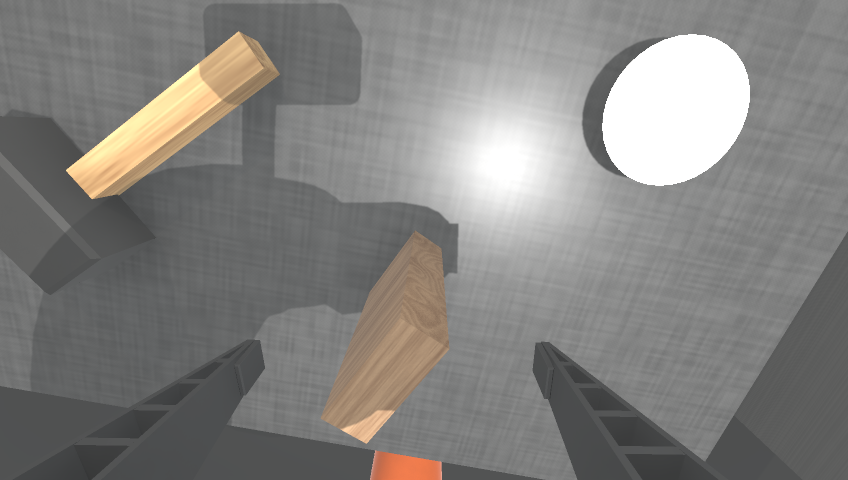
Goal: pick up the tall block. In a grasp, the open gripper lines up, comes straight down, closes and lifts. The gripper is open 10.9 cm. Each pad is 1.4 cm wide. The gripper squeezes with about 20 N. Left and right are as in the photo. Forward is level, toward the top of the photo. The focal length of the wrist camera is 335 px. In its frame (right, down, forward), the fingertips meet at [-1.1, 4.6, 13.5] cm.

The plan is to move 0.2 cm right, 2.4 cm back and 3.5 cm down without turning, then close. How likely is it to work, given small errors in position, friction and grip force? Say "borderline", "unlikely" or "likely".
likely

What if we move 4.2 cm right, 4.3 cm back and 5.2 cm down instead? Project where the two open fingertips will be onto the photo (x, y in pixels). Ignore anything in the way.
[387, 361] and [573, 362]

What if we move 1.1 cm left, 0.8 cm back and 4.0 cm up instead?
[166, 460] and [533, 466]
